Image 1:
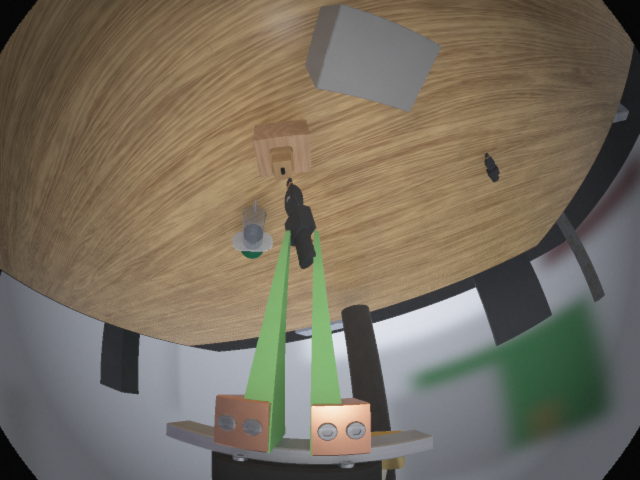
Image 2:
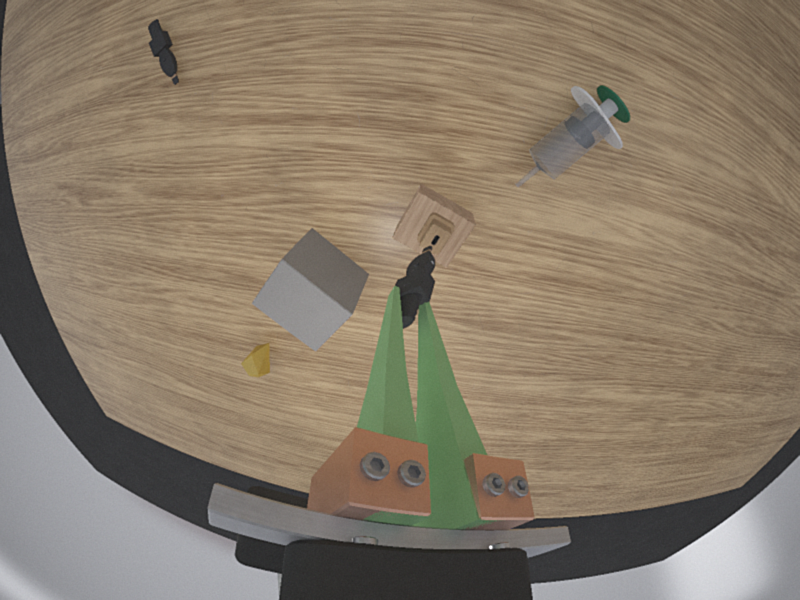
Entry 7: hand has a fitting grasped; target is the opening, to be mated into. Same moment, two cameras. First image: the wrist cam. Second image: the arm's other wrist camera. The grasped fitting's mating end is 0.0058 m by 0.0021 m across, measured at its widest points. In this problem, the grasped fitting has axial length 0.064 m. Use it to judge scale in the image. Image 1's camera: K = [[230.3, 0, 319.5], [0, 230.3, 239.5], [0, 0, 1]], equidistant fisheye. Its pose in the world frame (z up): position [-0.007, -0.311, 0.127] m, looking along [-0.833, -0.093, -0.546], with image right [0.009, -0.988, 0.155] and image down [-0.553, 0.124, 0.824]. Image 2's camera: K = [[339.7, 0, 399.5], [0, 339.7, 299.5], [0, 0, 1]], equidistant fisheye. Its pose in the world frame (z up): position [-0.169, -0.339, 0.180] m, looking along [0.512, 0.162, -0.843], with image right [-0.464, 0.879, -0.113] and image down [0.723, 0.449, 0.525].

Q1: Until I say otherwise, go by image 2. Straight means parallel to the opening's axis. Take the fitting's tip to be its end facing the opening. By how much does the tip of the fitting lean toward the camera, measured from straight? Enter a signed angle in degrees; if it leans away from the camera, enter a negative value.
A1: 4°

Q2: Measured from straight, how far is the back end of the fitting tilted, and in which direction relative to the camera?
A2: 4°, away from the camera

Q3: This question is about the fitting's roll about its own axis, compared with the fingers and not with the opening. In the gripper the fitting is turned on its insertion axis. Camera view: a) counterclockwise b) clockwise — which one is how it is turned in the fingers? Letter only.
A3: b

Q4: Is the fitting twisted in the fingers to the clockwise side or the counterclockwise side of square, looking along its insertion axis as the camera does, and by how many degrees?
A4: the clockwise side, 29 degrees

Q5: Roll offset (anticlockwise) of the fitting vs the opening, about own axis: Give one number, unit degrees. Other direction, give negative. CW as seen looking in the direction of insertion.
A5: -30

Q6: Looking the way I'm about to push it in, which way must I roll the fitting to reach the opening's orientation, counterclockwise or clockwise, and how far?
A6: Counterclockwise, 30°.

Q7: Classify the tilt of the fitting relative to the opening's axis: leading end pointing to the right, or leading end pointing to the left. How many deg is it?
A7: 7° right

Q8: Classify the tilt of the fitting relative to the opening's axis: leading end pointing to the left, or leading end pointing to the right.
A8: right
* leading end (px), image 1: (288, 180)
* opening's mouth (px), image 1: (282, 171)
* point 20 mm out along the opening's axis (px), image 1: (284, 191)
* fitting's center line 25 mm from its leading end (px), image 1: (294, 205)
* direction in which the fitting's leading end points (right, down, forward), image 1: [-0.23, -0.75, 0.63]
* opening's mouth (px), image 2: (435, 240)
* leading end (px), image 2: (428, 247)
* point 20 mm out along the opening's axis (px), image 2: (434, 254)
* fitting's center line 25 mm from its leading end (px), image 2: (419, 271)
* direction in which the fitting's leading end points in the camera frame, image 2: [0.23, -0.57, 0.79]
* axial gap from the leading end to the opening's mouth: 12.0 mm
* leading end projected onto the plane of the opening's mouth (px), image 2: (428, 239)
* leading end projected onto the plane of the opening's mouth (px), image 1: (287, 168)

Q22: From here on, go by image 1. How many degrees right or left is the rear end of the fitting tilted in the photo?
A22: 4° right.

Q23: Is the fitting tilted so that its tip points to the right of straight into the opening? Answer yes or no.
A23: no
